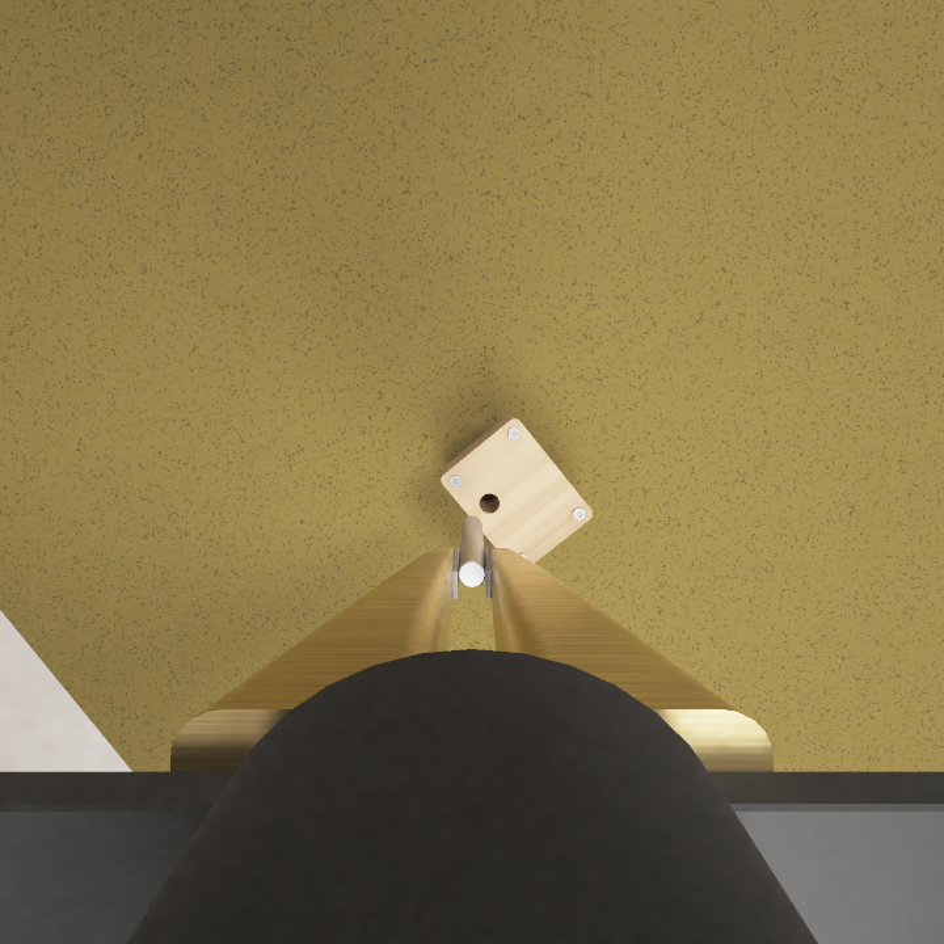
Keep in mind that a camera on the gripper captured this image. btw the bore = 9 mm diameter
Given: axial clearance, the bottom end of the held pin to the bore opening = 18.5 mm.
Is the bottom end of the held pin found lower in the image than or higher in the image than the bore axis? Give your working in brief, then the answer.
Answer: Tip at x=472, y=525, bore at x=489, y=503
Gap along the axis ≈ 18.5 mm
Pushed straight in, it lands at x=472, y=515
Its miss has a component of 12.3 px toward the bottom of the picture
Scale that way ≈ 2.19 px/mm
Offset = 12.3 / 2.19 = 5.6 mm
Answer: lower
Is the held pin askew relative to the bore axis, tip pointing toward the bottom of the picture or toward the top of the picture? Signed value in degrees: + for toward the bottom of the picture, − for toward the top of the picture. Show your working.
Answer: Tip at x=472, y=525
50 mm back along its center line: x=472, y=560
If it were straight, that would be at x=472, y=560
The difference has a component of 0.1 px toward the top of the picture
At about 2.99 px/mm, that's 0.1 / 2.99 = 0.0 mm
Its back end leans asin(0.0 / 50) = 0° that way
Answer: 0
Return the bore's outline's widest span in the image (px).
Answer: 20 px
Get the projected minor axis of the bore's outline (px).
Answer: 20 px
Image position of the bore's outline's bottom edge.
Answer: x=489, y=513
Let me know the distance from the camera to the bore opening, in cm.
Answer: 24.4 cm
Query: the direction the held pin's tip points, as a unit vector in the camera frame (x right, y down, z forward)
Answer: [0.00, -0.13, 0.99]
